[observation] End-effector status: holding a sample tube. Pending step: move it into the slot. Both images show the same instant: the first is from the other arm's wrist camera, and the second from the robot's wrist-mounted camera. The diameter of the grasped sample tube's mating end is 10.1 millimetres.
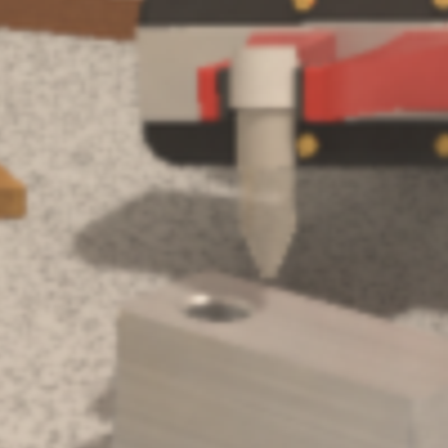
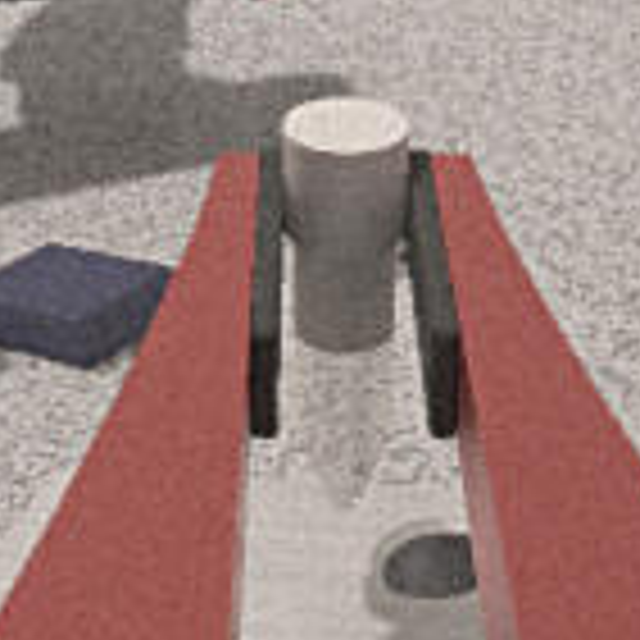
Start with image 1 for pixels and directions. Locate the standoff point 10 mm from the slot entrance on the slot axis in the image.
(219, 257)
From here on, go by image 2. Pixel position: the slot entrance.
(440, 555)
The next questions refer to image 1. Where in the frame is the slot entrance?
(216, 308)
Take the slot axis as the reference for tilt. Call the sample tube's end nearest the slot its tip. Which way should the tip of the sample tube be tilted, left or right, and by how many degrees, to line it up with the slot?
Left, 5 degrees
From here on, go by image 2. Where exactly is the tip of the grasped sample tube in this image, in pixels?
(342, 504)
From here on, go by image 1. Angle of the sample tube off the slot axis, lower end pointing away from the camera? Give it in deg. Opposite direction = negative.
-10
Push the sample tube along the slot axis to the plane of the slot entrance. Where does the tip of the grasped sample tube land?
(265, 313)
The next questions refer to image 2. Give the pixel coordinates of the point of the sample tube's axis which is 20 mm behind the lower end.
(344, 330)
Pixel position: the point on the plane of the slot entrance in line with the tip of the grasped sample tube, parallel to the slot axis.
(351, 572)
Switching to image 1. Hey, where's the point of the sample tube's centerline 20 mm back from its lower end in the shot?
(266, 168)
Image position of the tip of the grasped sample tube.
(268, 275)
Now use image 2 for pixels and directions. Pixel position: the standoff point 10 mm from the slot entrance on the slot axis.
(428, 463)
